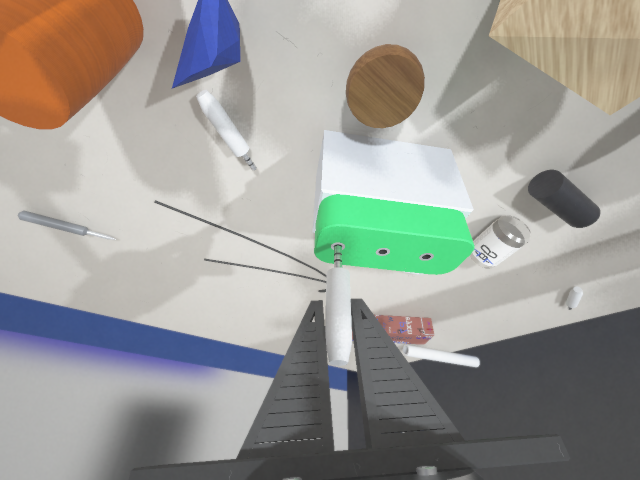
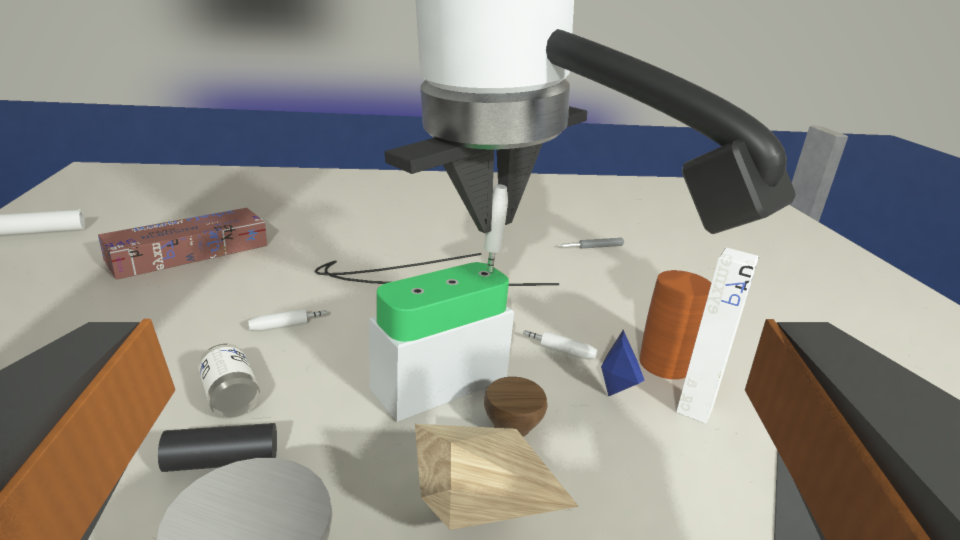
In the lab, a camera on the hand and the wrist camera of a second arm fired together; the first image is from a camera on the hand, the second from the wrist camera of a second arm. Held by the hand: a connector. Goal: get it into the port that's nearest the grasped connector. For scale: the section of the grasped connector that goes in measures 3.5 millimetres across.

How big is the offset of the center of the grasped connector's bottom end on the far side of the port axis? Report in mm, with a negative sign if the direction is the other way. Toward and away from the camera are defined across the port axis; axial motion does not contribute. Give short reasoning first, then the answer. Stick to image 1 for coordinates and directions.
Image 1: leading end at (337, 247), port at (337, 246)
Image 2: leading end at (489, 271), port at (484, 273)
Let g be the gap along the axis, d the offset away from image 1's camera, and s the offset to the right in image 1
s ≈ 0.0 mm
In image 1 it looks 0.2 mm out along the axis: 0.82 g + 0.58 d = 0.2
In image 2 it looks 2.9 mm across the axis (right is positive): -0.76 d - 0.65 s = 2.9
Solving: g = 2.9 mm, d = -3.8 mm
Final answer: -3.8

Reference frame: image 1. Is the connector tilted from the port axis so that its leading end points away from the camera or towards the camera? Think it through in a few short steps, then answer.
If it were straight, the connector would be seen about 55° from end-on
It's seen about 52° from end-on
Its back end leans 55 - 52 = 3° towards the camera, so its leading end points away from the camera
Final answer: away
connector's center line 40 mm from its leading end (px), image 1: (338, 335)
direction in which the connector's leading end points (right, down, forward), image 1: [0.03, -0.77, 0.63]
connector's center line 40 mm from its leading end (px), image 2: (498, 203)
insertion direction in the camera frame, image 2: [-0.07, 0.89, 0.44]
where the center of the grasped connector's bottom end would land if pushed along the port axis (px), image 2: (489, 276)
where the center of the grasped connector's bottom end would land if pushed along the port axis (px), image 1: (337, 241)

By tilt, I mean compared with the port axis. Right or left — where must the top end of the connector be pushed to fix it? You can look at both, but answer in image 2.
It must be pushed to the left.

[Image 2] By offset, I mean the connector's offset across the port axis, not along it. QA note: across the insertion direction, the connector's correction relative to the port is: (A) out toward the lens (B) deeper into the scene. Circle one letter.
B

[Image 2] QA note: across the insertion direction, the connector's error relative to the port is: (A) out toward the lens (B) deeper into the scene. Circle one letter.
A
